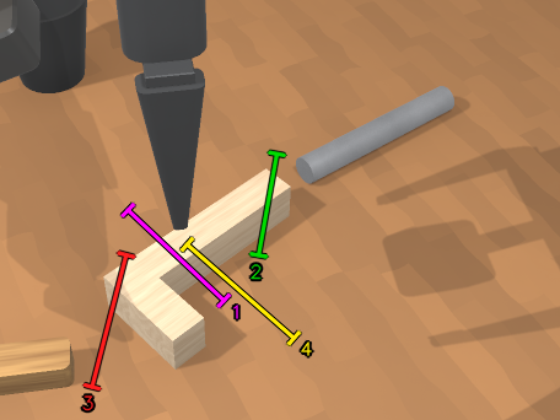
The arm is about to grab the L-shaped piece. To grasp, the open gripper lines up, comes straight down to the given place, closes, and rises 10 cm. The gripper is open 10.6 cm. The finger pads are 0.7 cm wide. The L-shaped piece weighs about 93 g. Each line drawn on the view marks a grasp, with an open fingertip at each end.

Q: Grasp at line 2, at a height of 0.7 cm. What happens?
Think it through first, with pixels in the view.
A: Open fingertips: [258, 255] and [276, 153]
Way in: clear.
The fingers overlap it by 2.4 cm from their tips.
They meet a corner or a slope.
That's too steep for friction to hold.
Answer: It slips out as the fingers close.
